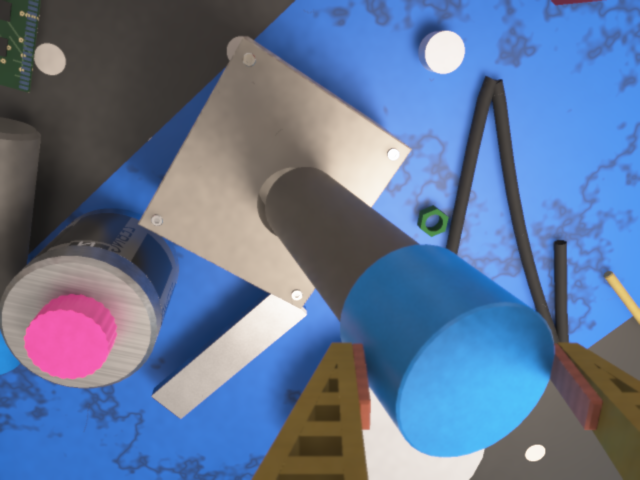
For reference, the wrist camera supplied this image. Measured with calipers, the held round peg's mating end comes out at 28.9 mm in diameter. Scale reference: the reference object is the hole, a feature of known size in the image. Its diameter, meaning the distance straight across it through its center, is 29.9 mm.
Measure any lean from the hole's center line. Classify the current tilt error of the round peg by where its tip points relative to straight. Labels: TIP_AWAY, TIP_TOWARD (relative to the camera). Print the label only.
TIP_TOWARD
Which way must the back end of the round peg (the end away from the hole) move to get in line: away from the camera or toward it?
Toward it
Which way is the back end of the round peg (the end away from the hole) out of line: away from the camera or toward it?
Away from the camera
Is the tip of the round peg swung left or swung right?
It's swung left.
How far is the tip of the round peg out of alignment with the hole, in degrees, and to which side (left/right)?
13 degrees, left
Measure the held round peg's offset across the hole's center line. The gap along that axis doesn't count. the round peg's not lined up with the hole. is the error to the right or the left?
to the right
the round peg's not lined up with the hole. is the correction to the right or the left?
to the left
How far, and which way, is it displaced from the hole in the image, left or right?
2.3 mm right
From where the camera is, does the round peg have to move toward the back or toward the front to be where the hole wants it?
back
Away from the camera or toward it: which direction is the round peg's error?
Toward the camera.
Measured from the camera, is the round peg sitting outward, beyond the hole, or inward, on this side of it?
Inward
